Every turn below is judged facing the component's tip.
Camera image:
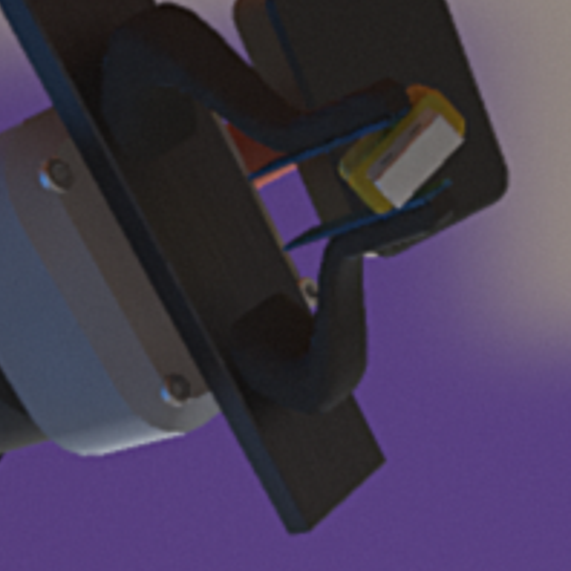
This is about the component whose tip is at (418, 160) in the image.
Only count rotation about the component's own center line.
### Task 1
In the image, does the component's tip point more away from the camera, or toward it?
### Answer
Toward
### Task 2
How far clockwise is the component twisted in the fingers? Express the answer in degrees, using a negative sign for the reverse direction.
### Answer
-19
